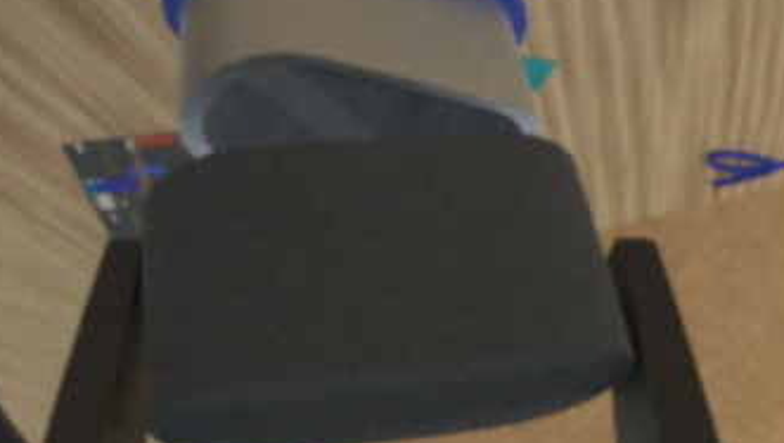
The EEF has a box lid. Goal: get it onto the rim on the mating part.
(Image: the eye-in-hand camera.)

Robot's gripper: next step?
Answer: Roll the box lid 23 degrees clockwise, as seen from its back end. Move the box lid 2.2 mm to the right and 0.9 mm further from the camera. Then guide it straight on.
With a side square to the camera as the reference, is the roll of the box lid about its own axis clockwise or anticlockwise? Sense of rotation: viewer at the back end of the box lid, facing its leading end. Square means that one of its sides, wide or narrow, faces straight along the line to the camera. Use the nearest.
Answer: Clockwise
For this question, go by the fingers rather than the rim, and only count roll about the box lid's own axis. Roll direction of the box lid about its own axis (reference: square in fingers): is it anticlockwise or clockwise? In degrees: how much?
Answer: Clockwise, 6 degrees
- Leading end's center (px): (365, 207)
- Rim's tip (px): (371, 139)
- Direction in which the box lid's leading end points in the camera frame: [-0.15, -0.88, 0.46]
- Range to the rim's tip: 11.2 cm
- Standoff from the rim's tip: 11.4 mm
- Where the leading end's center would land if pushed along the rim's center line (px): (355, 138)
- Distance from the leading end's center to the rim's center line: 2.4 mm
